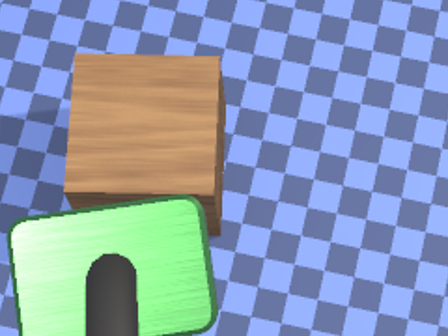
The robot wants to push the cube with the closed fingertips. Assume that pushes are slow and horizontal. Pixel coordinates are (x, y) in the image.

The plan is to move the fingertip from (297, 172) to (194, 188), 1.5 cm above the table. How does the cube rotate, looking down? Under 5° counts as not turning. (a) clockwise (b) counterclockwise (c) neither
a
